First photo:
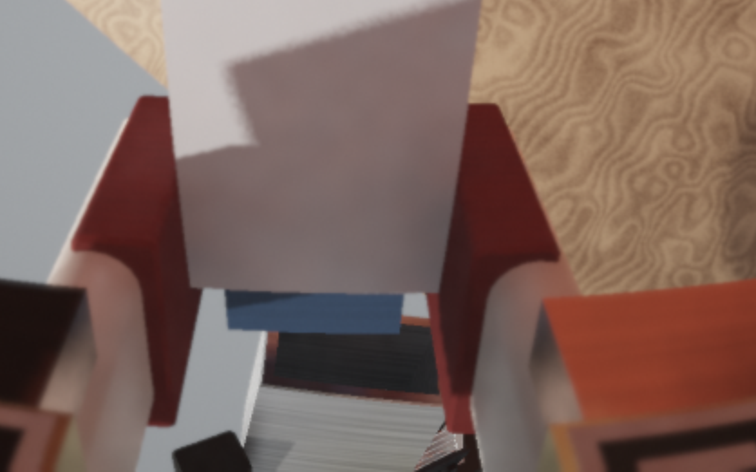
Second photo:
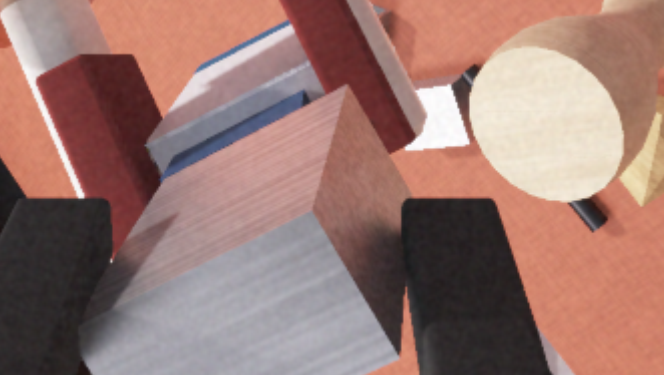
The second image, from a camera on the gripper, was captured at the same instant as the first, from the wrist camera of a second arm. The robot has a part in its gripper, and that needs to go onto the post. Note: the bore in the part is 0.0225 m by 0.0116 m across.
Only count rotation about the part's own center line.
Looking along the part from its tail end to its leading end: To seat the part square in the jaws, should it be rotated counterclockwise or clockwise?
clockwise
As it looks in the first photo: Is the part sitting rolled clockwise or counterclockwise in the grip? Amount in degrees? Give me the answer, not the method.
30 degrees clockwise
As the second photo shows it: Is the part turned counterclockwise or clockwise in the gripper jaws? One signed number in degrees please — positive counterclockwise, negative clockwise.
30
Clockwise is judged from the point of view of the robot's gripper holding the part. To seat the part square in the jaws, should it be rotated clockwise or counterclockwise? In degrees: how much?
30 degrees clockwise
